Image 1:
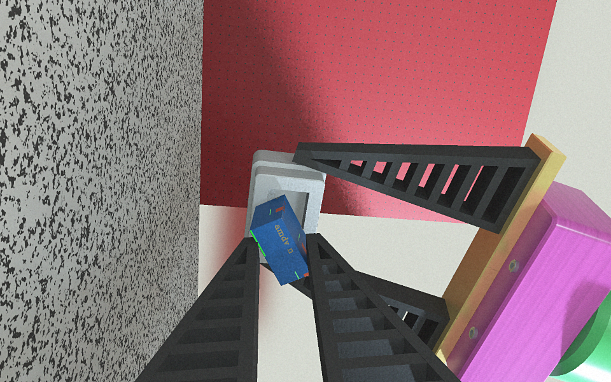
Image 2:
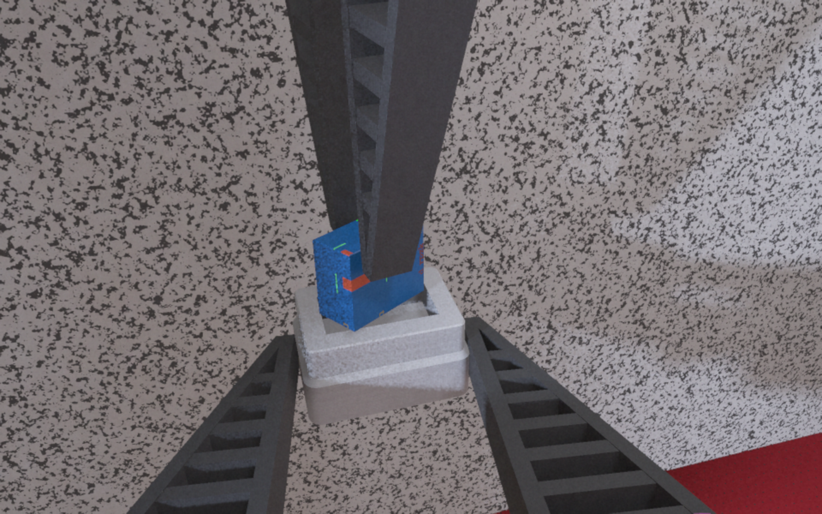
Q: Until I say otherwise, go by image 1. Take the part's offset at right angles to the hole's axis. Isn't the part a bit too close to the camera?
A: No
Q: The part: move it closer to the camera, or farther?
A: Closer
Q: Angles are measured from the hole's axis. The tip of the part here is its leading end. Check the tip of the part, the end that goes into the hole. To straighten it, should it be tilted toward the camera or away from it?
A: Toward the camera
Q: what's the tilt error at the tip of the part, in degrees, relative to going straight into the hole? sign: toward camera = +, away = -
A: -2°
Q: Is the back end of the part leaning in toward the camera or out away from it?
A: toward
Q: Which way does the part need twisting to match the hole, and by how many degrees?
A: Clockwise, 33°
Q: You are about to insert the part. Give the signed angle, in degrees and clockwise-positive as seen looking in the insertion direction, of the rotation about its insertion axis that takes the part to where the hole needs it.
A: +33°
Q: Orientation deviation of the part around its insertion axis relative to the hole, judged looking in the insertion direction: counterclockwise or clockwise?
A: counterclockwise
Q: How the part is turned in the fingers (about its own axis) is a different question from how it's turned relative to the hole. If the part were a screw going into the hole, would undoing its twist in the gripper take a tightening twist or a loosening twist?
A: It would take a tightening twist of 23 degrees.
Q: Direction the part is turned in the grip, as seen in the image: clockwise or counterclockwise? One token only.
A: counterclockwise
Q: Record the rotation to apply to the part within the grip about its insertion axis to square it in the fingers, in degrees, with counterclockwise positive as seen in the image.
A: -23°
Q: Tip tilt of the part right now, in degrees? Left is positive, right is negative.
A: -5°
